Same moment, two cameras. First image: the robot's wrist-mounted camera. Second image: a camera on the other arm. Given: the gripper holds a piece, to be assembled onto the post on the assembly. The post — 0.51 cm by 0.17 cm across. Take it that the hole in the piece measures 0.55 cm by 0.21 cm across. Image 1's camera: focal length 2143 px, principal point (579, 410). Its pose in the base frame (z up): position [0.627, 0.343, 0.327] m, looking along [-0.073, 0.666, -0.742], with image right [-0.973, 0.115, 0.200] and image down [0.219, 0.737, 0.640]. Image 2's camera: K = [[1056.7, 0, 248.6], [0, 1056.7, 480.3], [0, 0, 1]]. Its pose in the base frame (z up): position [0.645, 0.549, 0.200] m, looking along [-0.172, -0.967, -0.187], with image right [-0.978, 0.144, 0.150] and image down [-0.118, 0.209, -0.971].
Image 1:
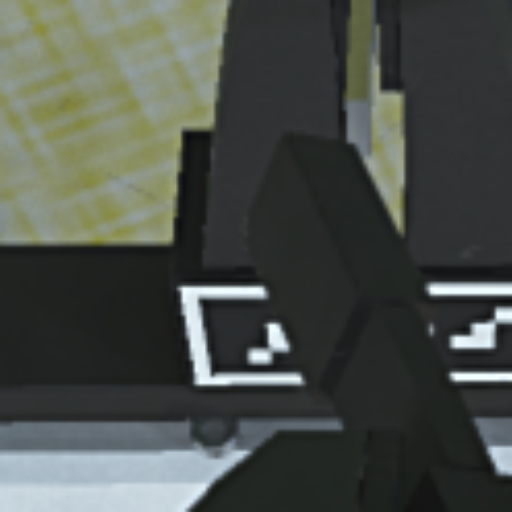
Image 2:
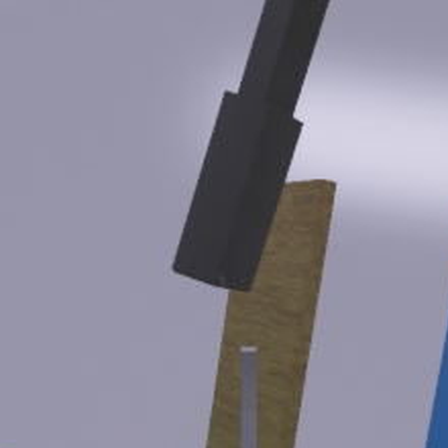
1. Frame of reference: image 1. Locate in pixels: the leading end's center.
(297, 187)

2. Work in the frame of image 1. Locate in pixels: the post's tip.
(358, 129)

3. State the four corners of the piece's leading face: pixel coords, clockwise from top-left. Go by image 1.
(282, 127), (357, 141), (311, 244), (237, 233)

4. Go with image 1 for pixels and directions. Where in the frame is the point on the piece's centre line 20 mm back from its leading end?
(378, 363)

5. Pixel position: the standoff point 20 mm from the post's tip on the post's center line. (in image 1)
(350, 297)

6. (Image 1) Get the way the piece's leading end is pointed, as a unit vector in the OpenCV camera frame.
[-0.35, -0.65, 0.68]

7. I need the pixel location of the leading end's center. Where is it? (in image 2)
(211, 282)

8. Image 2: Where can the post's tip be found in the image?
(249, 349)

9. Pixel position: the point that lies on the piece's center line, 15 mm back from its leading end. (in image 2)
(253, 146)

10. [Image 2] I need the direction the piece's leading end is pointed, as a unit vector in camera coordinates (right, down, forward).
[-0.31, 0.93, 0.22]

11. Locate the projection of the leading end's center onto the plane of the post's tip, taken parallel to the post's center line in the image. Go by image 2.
(211, 349)

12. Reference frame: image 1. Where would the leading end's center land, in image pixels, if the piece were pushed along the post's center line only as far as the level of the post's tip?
(301, 130)

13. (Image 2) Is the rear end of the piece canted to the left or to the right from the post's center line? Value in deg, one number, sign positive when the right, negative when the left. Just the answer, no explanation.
17.8

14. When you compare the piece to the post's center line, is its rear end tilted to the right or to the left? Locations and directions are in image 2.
Right

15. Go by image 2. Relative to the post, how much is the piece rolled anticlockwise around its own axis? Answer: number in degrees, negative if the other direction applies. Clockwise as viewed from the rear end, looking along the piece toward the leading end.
-24.2

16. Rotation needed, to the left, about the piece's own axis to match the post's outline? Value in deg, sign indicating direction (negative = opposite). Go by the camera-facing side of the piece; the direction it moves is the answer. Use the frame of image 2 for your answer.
-24.2

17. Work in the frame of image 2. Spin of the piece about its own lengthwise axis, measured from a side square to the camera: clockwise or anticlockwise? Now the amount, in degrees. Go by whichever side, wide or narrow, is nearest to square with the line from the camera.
25.5° clockwise

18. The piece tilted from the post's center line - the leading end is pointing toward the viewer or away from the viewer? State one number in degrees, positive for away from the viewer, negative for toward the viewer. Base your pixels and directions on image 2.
1.7

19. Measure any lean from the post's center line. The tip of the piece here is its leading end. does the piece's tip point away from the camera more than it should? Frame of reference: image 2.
yes

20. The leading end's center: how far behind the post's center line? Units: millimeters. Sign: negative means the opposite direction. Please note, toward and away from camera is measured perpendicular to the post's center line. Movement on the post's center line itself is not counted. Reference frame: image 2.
0.1

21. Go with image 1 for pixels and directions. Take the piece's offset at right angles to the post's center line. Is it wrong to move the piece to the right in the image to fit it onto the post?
No

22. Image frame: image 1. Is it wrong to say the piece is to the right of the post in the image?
Yes
